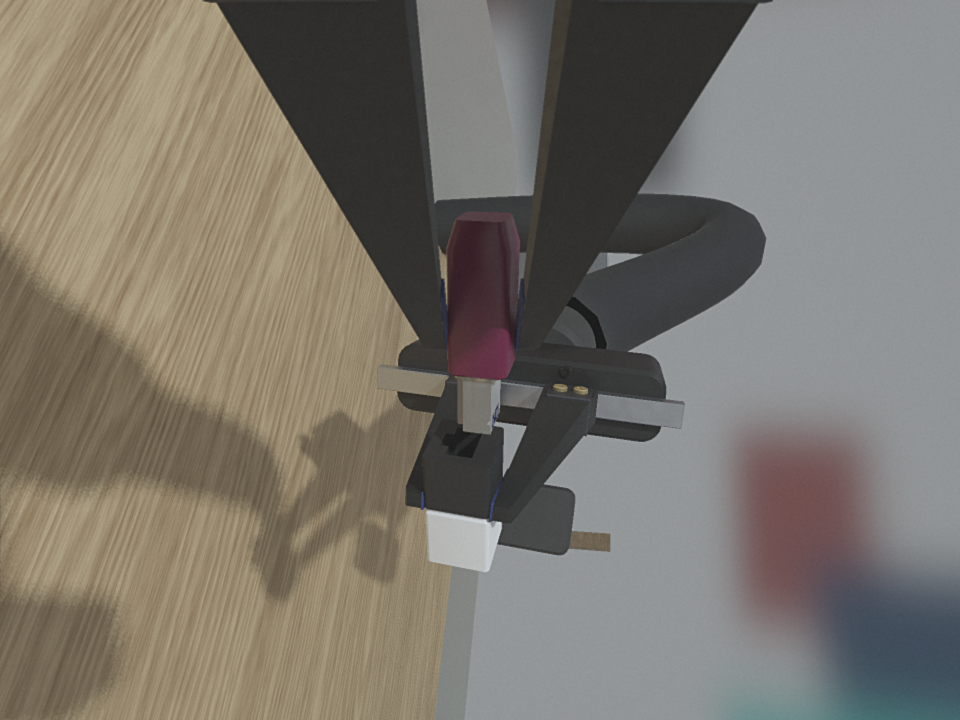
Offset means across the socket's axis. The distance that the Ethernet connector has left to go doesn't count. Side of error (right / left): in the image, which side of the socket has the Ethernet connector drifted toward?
Right
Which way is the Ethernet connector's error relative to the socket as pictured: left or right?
Right
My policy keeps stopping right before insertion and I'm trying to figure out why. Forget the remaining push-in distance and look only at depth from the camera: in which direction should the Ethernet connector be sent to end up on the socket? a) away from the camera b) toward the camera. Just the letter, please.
a
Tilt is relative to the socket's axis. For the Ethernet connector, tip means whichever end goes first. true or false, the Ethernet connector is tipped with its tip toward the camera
true
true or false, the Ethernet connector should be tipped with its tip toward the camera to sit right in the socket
false
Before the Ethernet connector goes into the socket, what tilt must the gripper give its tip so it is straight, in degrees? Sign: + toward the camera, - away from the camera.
-5°
